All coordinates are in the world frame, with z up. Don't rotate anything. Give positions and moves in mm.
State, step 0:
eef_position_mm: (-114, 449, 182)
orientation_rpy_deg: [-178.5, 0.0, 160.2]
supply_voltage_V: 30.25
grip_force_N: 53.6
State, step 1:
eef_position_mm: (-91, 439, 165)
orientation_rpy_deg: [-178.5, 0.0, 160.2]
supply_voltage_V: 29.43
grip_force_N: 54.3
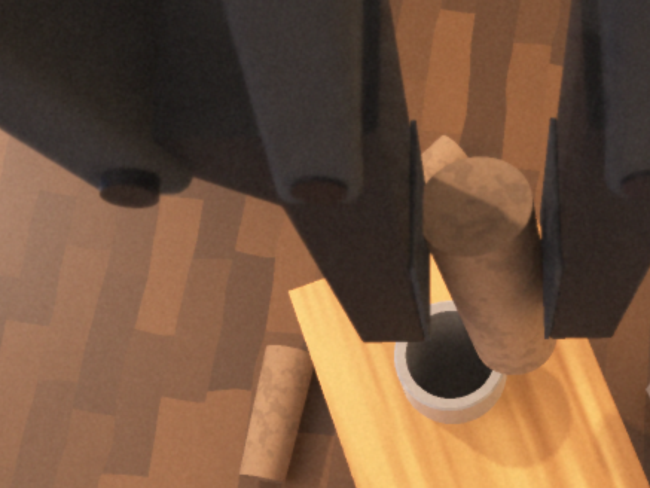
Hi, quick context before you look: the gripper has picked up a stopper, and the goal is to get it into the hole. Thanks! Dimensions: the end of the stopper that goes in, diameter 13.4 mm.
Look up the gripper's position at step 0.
(-114, 449, 182)
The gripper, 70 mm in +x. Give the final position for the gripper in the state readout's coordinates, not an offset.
(-21, 439, 165)
